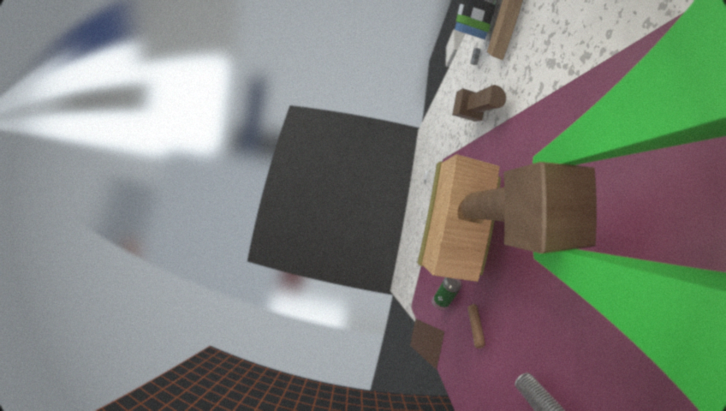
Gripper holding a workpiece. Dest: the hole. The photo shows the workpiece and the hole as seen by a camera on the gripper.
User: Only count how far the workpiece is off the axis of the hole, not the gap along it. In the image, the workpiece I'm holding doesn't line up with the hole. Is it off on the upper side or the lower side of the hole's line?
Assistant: upper
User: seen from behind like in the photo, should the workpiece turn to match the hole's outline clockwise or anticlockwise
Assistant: clockwise
